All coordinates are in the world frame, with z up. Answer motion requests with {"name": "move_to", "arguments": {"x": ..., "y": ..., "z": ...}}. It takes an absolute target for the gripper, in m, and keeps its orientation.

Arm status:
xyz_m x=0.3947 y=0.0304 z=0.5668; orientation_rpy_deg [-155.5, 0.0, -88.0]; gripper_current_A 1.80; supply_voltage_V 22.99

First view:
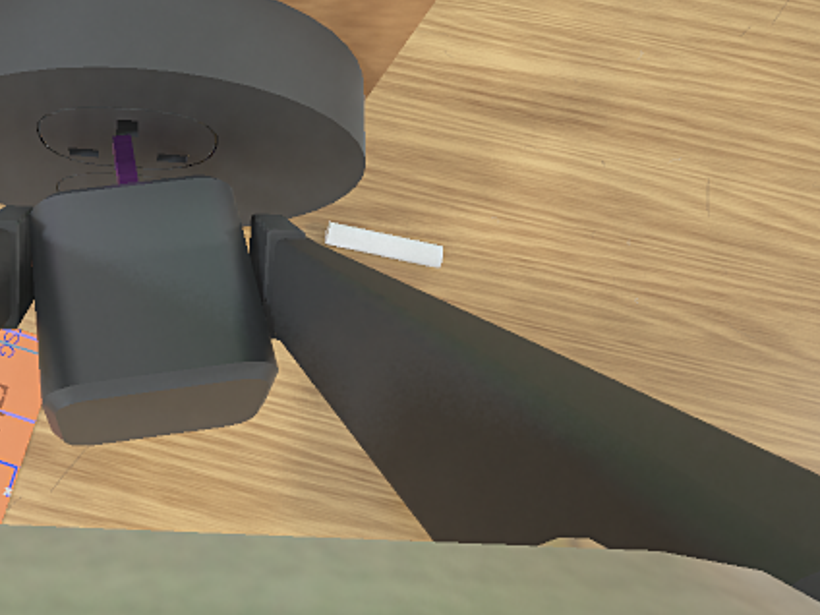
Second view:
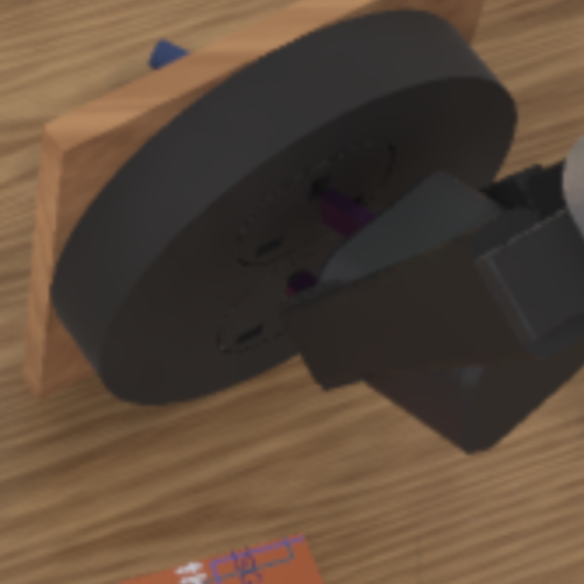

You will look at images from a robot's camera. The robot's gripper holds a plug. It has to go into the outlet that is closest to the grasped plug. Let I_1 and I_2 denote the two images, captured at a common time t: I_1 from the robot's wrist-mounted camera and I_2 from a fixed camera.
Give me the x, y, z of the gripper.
x=0.3947 y=0.0304 z=0.5668
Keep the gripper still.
{"name": "move_to", "arguments": {"x": 0.3947, "y": 0.0304, "z": 0.5668}}
